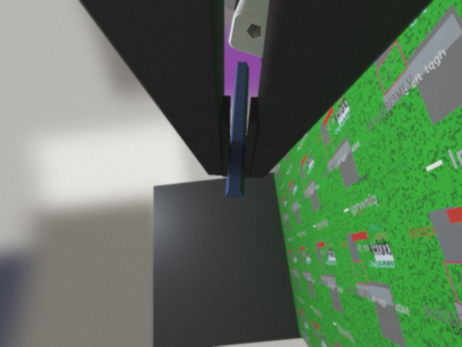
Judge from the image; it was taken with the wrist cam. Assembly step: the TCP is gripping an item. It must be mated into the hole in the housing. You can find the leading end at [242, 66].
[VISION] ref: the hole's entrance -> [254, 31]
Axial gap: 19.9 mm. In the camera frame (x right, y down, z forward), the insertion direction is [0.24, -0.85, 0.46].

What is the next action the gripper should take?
Swing the item's back end 10° to the left and 4° away from the viewer, pivoting on its leading end. Roll it 15° clockwise, as seen from its back end. Move the item 6.6 mm toward the viewer. Then push it straight in.
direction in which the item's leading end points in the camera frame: [0.06, -0.86, 0.50]
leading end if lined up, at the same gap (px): [246, 56]
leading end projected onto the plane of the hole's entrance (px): [250, 42]
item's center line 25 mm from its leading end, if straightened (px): [230, 103]
